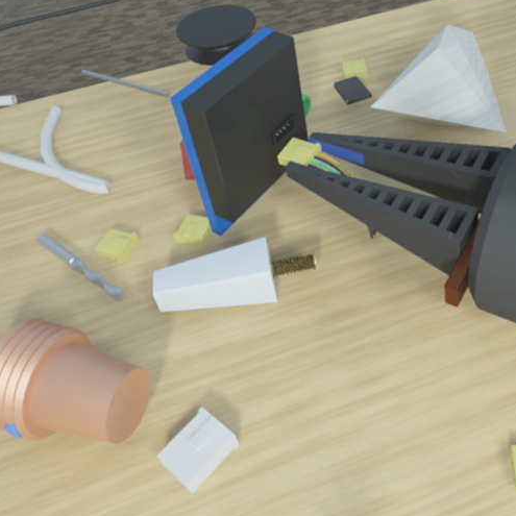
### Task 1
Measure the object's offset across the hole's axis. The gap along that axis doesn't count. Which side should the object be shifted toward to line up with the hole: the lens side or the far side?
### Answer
the far side
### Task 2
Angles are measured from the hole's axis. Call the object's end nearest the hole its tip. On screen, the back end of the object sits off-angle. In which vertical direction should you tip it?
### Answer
Down
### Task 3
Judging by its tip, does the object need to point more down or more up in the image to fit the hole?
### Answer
up
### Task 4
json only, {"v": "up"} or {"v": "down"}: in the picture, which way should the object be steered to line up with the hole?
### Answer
{"v": "up"}
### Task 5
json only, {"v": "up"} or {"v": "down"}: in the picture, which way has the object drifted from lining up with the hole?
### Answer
{"v": "down"}
